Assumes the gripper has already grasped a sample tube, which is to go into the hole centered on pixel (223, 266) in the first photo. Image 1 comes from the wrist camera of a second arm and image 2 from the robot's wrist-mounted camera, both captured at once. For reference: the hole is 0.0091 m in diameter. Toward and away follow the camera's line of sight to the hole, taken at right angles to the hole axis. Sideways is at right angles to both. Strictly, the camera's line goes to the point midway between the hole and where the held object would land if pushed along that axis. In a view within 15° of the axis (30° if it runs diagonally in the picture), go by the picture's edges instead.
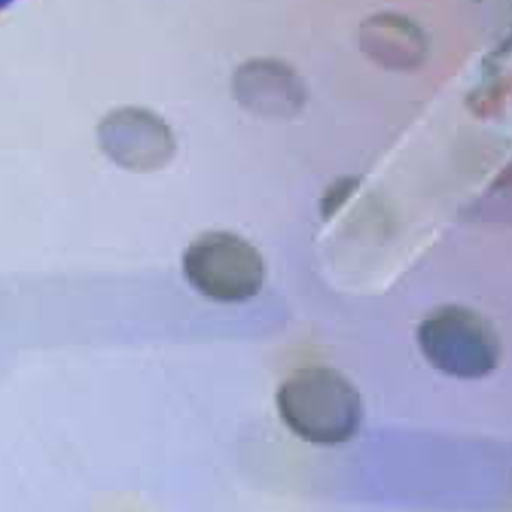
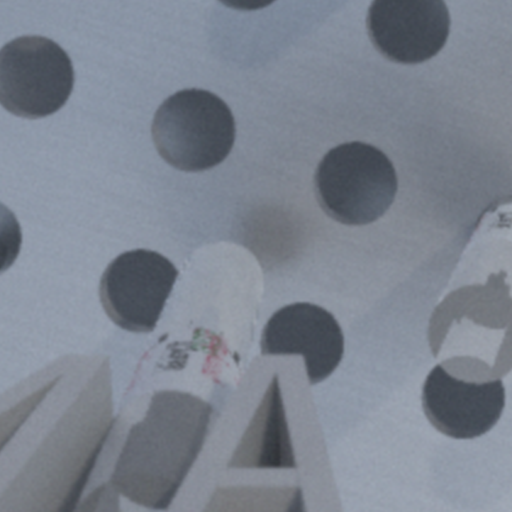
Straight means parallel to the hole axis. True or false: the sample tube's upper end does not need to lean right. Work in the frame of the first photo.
true
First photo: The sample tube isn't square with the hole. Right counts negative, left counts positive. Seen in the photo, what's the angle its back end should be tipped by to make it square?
10°
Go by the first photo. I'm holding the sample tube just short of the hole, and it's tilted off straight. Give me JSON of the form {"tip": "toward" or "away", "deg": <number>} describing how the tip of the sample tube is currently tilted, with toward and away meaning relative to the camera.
{"tip": "away", "deg": 3}
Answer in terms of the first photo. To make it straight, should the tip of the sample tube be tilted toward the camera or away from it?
The tip should be tilted 3° toward the camera.
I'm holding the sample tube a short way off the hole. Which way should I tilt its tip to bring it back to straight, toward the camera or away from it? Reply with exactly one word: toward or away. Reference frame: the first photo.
toward
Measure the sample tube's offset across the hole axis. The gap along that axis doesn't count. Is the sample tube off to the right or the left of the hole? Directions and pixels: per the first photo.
It's off to the right.
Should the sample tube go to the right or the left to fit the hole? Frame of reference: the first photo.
It should go to the left.
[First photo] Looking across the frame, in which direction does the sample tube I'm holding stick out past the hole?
To the right.
